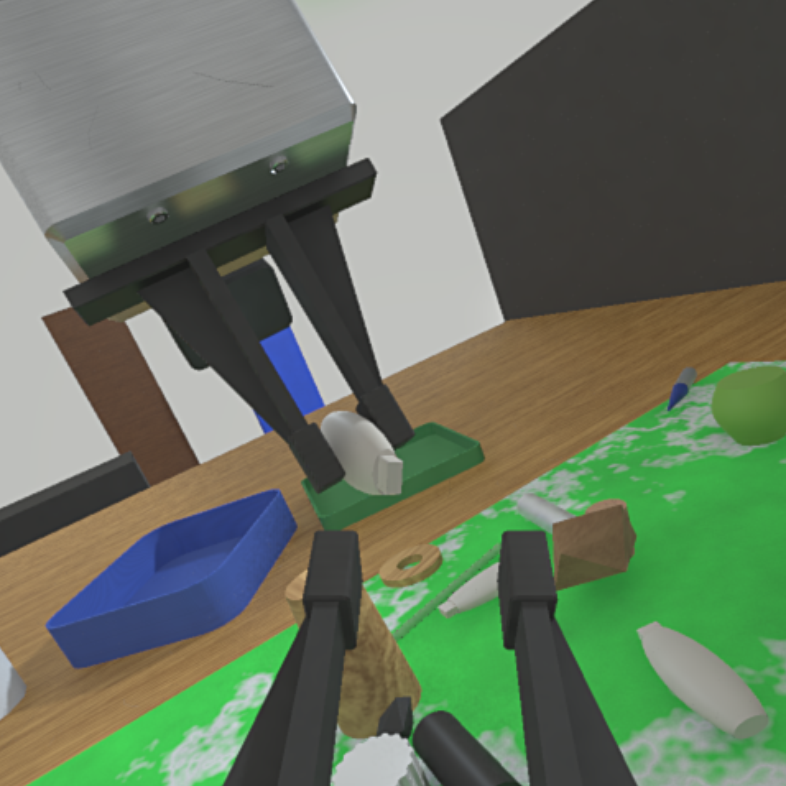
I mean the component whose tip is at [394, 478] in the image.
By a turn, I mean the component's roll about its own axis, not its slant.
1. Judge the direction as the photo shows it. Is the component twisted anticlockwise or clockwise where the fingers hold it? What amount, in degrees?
clockwise, 28.0°

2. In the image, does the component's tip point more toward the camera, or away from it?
toward

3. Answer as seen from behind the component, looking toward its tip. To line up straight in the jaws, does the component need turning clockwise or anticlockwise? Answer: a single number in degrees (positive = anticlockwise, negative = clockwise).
-28.0
